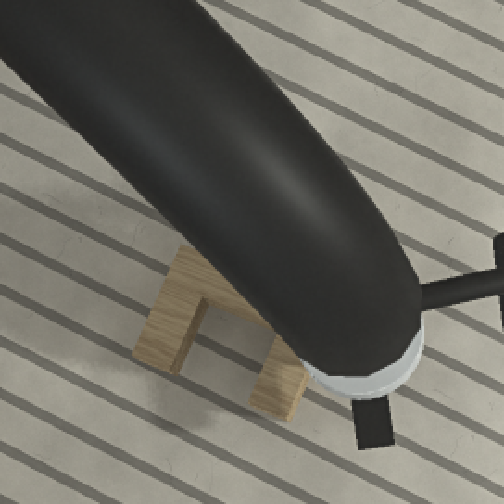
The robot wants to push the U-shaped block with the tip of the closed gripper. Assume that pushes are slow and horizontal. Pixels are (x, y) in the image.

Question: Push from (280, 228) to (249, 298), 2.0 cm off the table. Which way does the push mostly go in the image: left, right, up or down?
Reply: down

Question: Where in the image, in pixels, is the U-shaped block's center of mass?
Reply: (240, 324)

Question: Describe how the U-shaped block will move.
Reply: It slides along with almost no turn.
